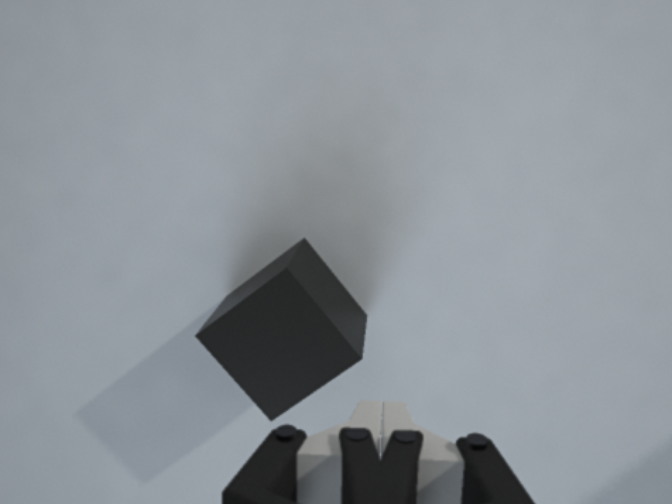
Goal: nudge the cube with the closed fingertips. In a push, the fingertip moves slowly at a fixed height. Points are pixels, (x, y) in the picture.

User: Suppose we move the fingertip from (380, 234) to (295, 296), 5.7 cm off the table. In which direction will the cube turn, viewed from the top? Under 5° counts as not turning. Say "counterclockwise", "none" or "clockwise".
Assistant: counterclockwise
